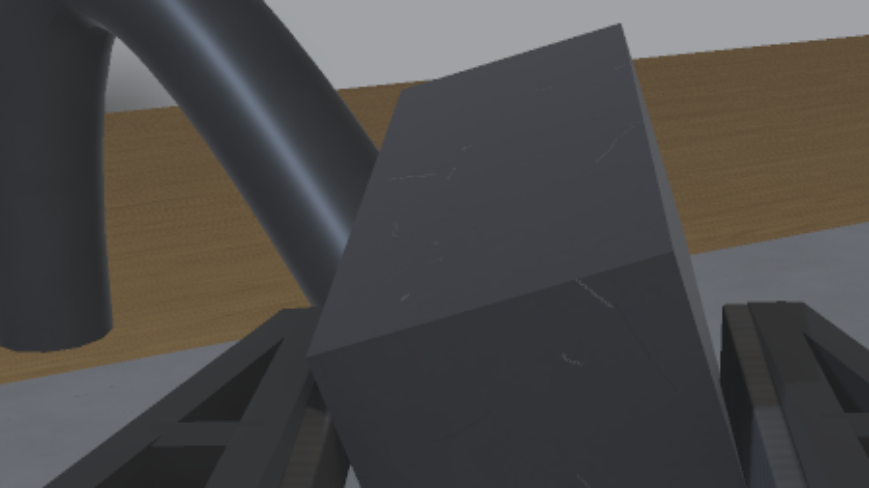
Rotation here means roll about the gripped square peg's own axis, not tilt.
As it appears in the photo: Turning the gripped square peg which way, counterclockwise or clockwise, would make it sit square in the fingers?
Clockwise

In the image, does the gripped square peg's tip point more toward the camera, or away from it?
Away
